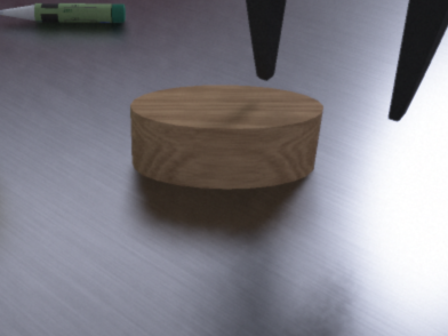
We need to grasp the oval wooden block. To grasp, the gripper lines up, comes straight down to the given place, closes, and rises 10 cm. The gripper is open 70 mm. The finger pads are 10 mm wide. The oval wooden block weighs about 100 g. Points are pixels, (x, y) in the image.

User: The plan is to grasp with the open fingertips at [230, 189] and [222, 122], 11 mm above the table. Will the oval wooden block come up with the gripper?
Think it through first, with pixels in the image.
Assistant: Way in: clear.
The fingers overlap it by 29 mm from their tips.
Width at the pads: 50 mm
Once gripped, the pads press on it head-on.
Weight: about 100 g
Center of mass: [225, 135], 1 mm horizontally from the middle of where it's gripped
The pads can hold that.
Answer: Yes
